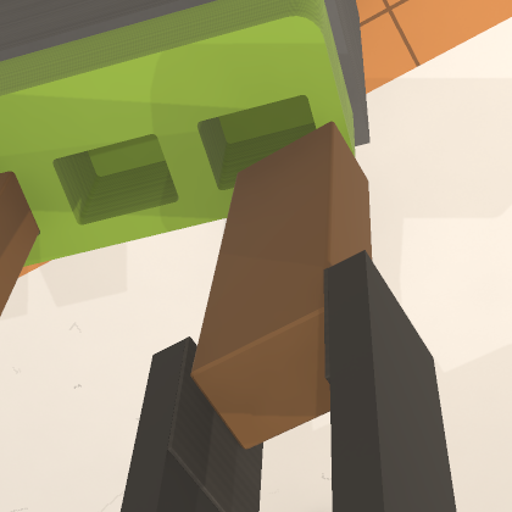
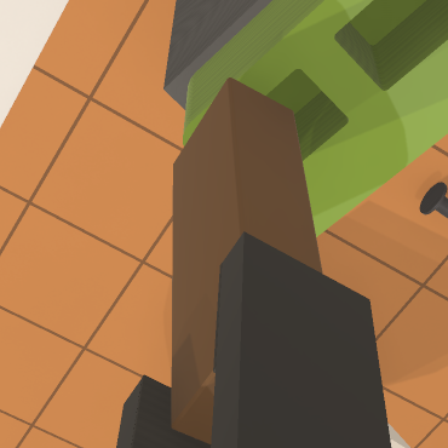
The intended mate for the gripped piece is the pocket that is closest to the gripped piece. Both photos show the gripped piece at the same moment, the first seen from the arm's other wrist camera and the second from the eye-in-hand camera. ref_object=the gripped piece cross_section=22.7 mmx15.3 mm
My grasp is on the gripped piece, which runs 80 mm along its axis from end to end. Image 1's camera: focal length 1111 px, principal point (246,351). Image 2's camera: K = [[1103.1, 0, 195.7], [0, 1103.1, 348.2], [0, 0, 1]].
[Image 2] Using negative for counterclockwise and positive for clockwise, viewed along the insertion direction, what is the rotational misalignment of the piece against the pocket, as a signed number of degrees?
-15°
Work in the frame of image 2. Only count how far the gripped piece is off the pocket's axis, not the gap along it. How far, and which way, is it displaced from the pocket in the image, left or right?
10.0 mm left
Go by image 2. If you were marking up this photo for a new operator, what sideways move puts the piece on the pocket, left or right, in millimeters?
Right, 10.0 mm
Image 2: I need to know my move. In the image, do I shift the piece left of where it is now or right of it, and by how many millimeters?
Right of it, 10.0 mm
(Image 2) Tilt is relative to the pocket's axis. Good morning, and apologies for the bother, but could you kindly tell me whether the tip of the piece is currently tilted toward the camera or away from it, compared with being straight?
Toward
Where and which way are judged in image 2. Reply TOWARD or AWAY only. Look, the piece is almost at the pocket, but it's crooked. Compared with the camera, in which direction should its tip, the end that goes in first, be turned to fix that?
AWAY
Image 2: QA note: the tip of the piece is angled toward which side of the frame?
Left
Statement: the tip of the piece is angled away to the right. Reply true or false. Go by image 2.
false
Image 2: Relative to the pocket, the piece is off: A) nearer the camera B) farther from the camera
A
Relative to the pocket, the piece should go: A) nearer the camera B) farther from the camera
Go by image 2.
B
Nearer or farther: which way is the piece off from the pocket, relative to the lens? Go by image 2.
Nearer
